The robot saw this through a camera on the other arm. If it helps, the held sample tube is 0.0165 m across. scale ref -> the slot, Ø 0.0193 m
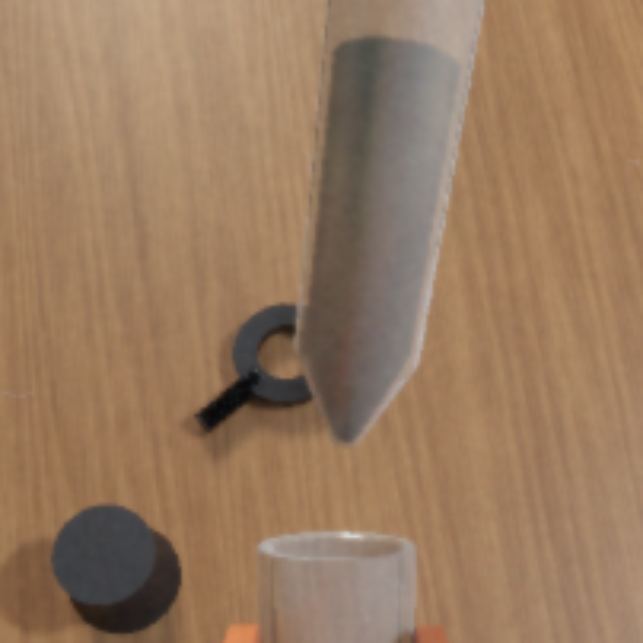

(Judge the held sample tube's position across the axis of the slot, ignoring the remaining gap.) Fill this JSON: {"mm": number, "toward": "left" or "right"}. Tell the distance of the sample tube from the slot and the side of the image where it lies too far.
{"mm": 1.2, "toward": "right"}
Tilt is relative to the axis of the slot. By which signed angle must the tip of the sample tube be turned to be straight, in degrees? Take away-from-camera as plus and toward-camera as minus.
-33°
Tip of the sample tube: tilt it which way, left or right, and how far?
6° to the right
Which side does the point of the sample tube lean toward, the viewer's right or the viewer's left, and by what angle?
The viewer's left, 6°
